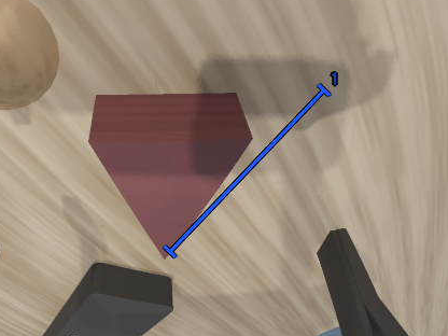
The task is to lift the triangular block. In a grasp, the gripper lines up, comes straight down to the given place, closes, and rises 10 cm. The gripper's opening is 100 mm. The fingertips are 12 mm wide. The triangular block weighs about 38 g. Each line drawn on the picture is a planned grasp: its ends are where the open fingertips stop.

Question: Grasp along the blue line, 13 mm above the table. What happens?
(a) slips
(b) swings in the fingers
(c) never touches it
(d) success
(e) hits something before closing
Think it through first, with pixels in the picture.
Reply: Open fingertips: (169, 251) and (324, 90)
Way in: clear.
Between the pads: nothing. They close 3 mm to the side of it.
Answer: c
